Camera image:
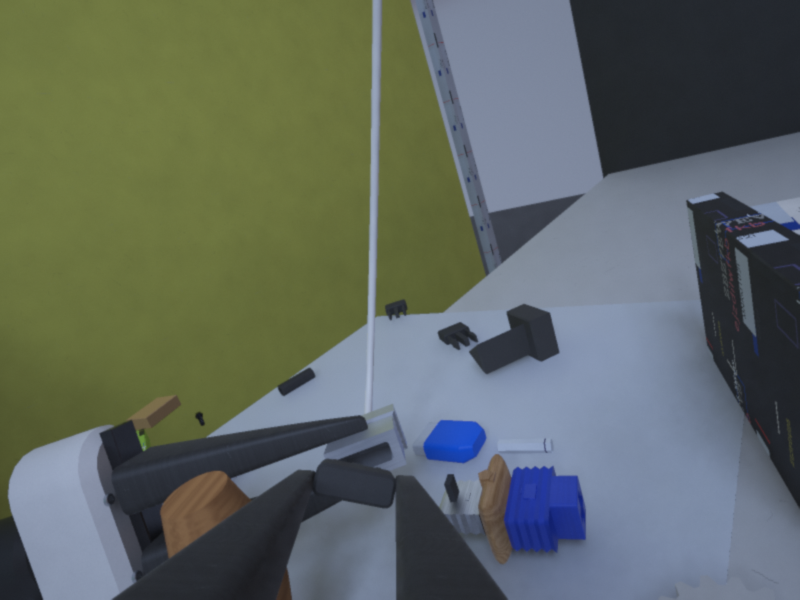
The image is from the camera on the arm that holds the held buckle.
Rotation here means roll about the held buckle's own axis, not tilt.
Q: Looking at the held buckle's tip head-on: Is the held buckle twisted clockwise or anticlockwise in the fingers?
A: Anticlockwise
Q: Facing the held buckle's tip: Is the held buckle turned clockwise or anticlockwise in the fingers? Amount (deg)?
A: 8° anticlockwise
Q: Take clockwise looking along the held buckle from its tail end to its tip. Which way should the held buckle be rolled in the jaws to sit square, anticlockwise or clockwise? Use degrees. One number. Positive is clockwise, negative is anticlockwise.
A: -8
